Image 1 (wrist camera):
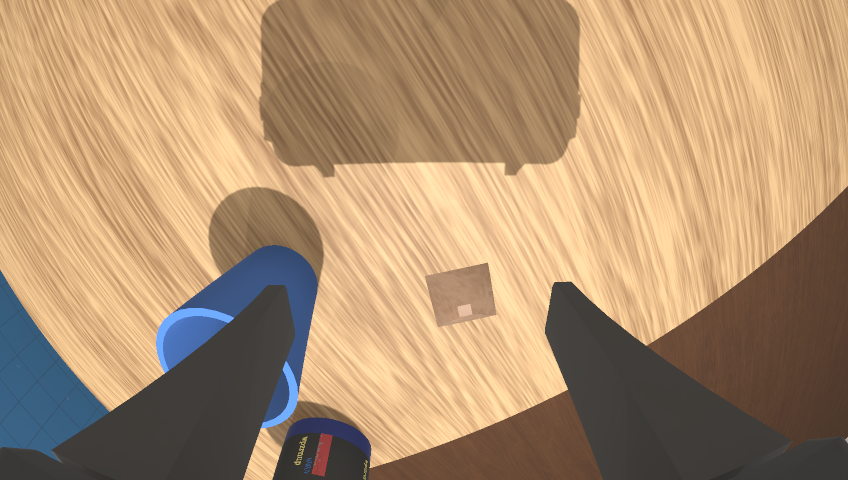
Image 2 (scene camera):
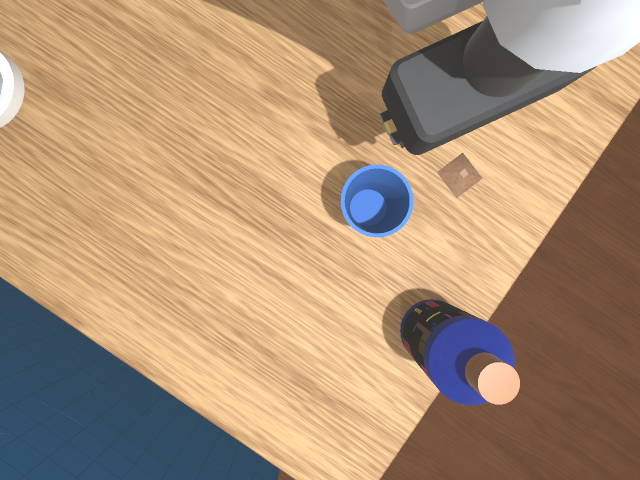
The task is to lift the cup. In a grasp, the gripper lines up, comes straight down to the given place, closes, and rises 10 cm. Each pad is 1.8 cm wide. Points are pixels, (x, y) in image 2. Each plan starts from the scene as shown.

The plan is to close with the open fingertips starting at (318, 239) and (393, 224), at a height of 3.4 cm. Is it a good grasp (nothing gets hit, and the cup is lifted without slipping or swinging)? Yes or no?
No

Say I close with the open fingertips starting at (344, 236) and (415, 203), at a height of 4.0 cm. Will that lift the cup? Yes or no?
Yes

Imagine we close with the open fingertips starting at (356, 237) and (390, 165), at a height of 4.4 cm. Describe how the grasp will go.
It's held firmly, and lifts cleanly.

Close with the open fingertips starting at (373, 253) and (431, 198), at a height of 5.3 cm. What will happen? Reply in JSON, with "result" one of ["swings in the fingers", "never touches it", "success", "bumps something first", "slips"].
{"result": "slips"}

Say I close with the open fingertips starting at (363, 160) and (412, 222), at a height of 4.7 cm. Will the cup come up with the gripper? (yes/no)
yes

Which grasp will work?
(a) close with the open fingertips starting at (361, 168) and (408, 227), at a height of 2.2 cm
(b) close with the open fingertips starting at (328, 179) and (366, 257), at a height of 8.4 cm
(a)
